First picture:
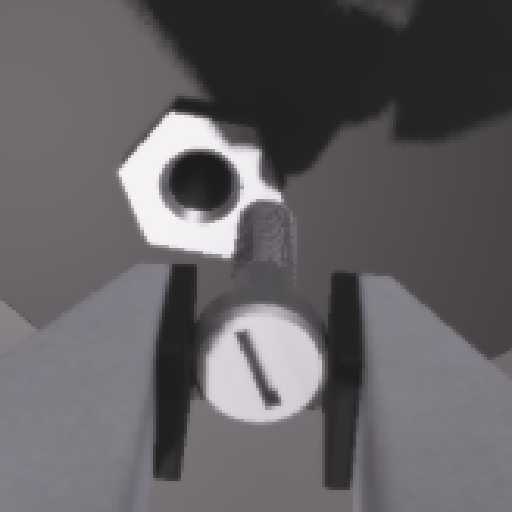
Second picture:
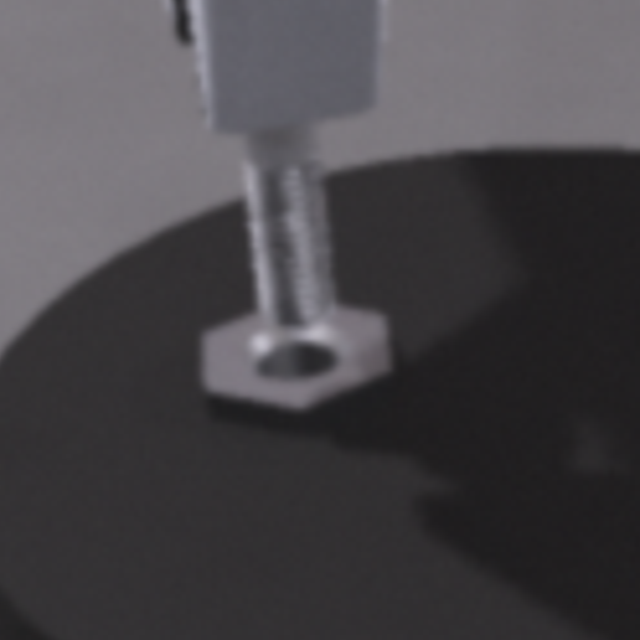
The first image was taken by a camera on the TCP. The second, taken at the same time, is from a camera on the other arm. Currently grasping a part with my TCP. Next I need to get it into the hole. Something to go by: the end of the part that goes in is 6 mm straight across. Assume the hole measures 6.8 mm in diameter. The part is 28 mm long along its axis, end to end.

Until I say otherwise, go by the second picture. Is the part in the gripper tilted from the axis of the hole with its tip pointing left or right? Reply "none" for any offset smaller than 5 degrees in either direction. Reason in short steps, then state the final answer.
Tip at [299, 313]
10 mm back along its center line: [287, 201]
If it were straight, that would be at [286, 201]
The difference has a component of 0.5 px right
At about 13.03 px/mm, that's 0.5 / 13.03 = 0.0 mm
Its tail end leans asin(0.0 / 10) = 0° that way
=> none
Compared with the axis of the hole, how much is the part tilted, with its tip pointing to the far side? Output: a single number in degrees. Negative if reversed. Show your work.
Tip at [299, 313]
10 mm back along its center line: [287, 201]
If it were straight, that would be at [286, 201]
The difference has a component of 0.2 px to the near side
At about 6.2 px/mm, that's 0.2 / 6.2 = 0.0 mm
Its tail end leans asin(0.0 / 10) = 0° that way
=> 0
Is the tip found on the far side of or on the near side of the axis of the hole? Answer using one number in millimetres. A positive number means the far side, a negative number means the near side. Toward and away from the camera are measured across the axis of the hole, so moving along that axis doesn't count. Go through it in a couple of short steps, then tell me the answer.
The second picture: tip at [299, 313], hole at [296, 351]
The first picture: tip at [265, 223], hole at [200, 186]
Let g be the gap along the axis, d the offset away from the second picture's camera, and s the offset to the right in the second picture
s ≈ 0.6 mm
In the second picture it looks 3.0 mm out along the axis: 0.86 g + 0.52 d = 3.0
In the first picture it looks 7.0 mm across the axis (right is positive): -1.0 d = 7.0
Solving: g = 7.7 mm, d = -7.0 mm
=> -7.0
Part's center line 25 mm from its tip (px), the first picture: [259, 348]
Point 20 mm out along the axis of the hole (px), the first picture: [186, 273]
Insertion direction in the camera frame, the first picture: [0.07, -0.39, 0.92]
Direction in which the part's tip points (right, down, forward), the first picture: [0.06, -0.38, 0.92]
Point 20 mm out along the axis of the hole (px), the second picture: [271, 134]
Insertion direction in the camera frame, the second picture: [0.08, 0.89, 0.46]
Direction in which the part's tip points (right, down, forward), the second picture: [0.07, 0.88, 0.46]
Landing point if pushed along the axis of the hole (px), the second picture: [308, 396]
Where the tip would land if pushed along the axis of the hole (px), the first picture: [267, 192]
